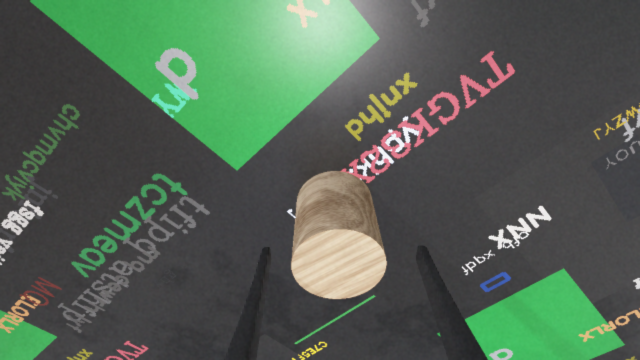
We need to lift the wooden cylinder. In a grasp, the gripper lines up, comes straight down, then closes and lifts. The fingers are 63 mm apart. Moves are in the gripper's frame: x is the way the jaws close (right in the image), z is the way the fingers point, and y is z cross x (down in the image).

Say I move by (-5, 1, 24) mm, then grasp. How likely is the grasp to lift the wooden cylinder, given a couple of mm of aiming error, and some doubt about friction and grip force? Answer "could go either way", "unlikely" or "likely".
likely

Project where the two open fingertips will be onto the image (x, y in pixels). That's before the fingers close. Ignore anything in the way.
(266, 220) and (394, 219)

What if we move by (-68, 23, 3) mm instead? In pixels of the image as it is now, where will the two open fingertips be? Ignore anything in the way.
(131, 286) and (265, 284)

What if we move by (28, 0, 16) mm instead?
(333, 229) and (467, 228)

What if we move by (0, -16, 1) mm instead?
(268, 222) and (420, 221)

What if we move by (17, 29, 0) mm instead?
(310, 298) and (443, 297)

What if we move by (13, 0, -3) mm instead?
(299, 258) and (448, 257)

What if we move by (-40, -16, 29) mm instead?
(190, 187) and (322, 185)
